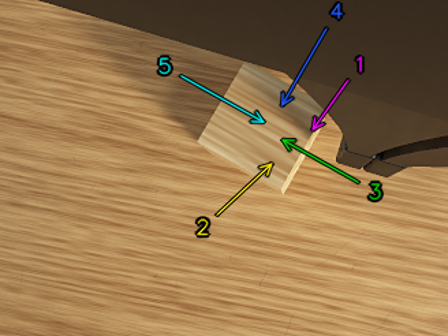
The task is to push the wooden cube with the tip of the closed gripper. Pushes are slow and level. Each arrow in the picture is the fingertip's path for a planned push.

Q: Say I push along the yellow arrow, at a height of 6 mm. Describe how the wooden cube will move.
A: It slides, and turns counterclockwise by about 15° (seen from above).
